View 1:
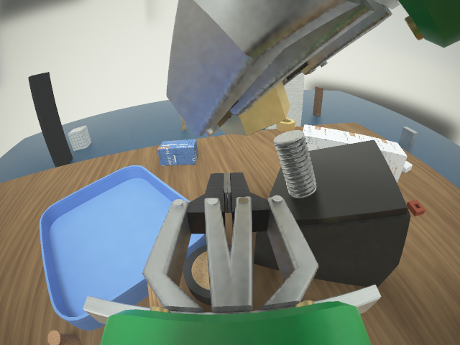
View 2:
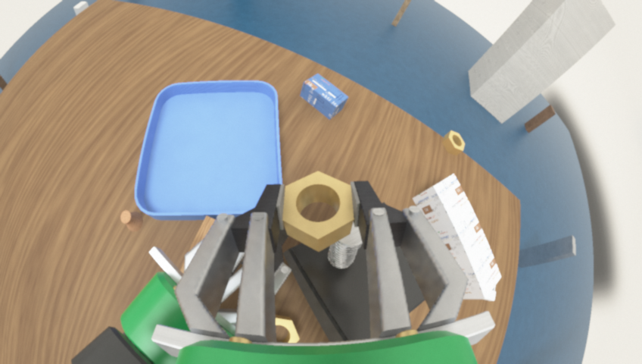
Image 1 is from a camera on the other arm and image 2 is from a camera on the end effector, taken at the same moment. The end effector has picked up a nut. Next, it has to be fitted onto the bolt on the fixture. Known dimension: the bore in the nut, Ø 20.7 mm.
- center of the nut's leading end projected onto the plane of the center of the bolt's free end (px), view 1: (269, 151)
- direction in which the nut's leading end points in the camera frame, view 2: [0.01, 0.59, 0.81]
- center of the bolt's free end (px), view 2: (350, 231)
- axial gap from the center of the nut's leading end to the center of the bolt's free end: 18 mm
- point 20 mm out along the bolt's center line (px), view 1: (277, 103)
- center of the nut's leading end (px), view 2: (318, 218)
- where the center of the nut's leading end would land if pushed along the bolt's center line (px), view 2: (316, 235)

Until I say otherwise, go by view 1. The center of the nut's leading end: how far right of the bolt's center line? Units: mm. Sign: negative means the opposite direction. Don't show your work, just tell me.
-13

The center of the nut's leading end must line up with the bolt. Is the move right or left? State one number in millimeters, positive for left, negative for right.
-13

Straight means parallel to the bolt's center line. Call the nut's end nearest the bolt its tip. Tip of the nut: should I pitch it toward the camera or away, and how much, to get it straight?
Toward, 7°

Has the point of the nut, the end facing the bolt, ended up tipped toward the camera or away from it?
Away from it
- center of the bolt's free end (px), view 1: (288, 135)
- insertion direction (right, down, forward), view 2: [-0.07, 0.66, 0.75]

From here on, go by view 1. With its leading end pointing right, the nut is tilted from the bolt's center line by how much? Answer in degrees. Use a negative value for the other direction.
0
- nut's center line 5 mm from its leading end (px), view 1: (254, 110)
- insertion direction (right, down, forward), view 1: [0.37, 0.85, 0.37]
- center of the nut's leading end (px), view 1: (257, 119)

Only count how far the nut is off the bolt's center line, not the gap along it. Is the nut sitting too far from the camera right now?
No

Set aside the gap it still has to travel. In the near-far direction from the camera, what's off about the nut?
It's too near the camera.

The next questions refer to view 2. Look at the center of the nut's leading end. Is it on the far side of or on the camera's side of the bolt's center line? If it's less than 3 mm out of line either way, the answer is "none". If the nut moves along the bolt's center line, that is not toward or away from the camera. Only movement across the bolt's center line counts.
camera's side

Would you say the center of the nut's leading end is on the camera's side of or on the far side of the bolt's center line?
camera's side
